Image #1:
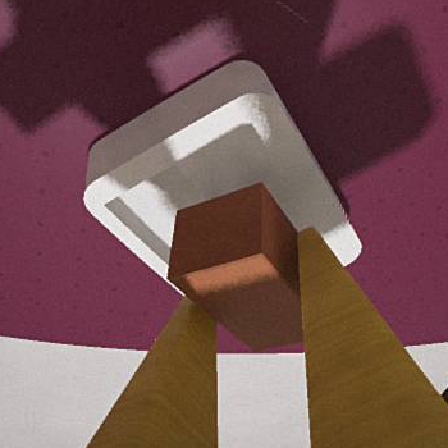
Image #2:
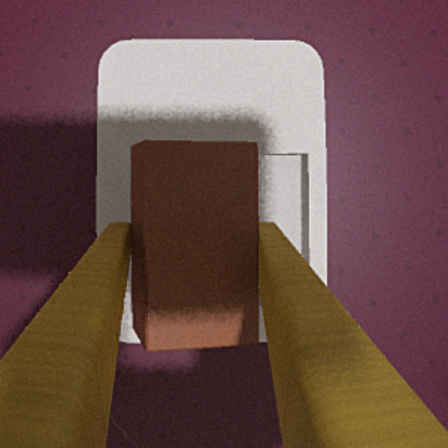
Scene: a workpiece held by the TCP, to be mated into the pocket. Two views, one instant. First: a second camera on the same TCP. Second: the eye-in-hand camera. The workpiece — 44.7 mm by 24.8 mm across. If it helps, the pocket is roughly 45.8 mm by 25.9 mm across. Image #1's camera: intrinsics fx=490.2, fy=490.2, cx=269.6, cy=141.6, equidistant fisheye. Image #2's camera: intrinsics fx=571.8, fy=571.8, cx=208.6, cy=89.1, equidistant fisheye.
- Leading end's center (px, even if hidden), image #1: [257, 243]
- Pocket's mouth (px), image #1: [180, 229]
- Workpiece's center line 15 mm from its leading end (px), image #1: [257, 288]
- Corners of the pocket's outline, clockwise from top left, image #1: [103, 204], [174, 163], [249, 250], [186, 281]
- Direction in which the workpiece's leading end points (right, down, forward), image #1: [-0.01, -0.66, 0.75]
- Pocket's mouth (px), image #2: [264, 234]
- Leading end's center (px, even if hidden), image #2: [180, 237]
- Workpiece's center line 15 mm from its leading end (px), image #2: [195, 243]
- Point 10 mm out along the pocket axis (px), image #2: [268, 237]
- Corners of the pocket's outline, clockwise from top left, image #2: [217, 154], [308, 153], [309, 311], [218, 314]
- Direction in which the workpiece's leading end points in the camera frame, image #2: [-0.26, 0.16, 0.95]
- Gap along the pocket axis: 19.0 mm
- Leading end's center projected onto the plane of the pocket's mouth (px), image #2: [182, 231]
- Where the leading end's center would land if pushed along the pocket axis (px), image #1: [245, 199]
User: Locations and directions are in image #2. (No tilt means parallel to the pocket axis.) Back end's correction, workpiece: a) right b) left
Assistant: b
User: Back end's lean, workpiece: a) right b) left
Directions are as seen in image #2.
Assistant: a
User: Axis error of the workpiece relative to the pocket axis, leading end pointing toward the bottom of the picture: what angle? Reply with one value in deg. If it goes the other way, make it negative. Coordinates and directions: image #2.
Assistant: 0
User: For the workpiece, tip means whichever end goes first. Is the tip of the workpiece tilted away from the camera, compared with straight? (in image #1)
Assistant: No
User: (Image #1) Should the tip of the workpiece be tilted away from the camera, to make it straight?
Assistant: Yes
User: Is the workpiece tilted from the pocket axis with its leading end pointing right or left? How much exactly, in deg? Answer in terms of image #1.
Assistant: 13° right
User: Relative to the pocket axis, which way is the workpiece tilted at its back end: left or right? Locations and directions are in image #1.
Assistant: Left
